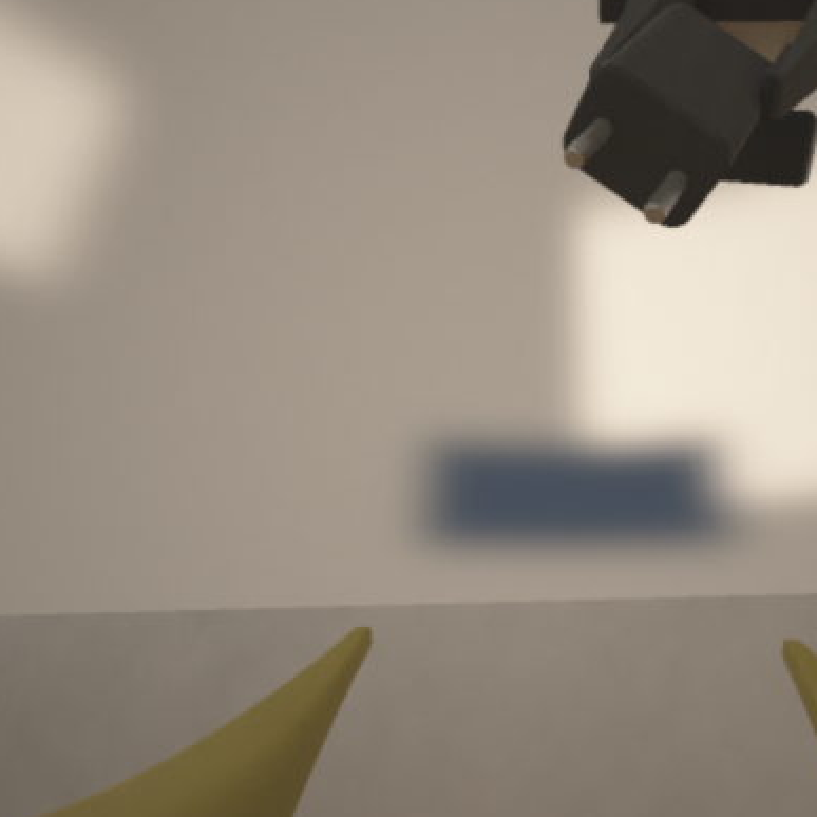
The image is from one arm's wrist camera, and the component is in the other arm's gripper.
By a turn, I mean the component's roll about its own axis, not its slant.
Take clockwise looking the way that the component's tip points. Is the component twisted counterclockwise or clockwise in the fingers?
counterclockwise
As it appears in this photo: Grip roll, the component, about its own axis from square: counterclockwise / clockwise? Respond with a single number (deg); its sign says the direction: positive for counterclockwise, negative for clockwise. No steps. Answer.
-31.0
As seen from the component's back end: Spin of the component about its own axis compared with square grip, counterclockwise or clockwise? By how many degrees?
31.0° counterclockwise
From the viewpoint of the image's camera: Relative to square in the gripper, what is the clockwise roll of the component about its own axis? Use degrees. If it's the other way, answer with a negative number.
31.0
